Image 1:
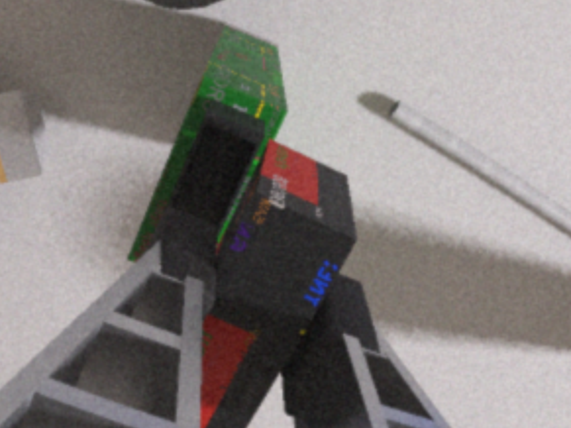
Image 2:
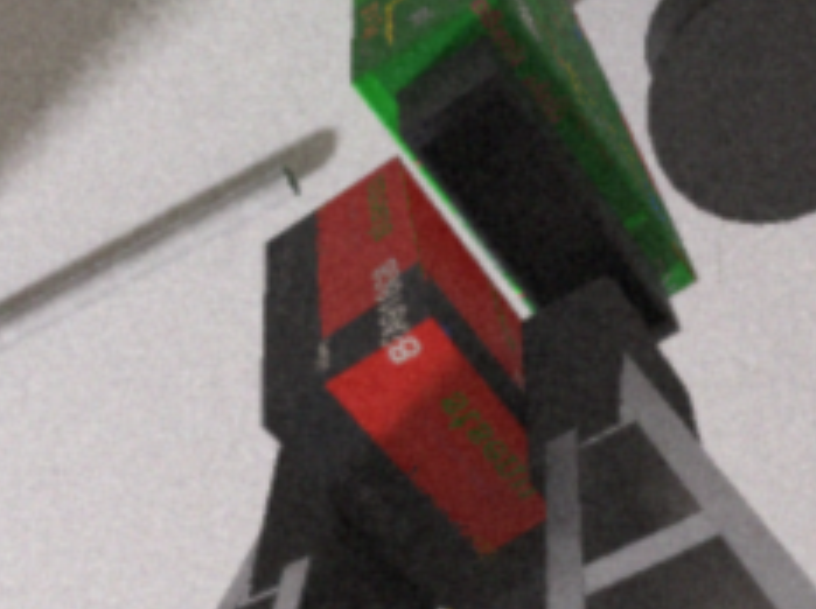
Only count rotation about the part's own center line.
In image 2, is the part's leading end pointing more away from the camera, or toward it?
away
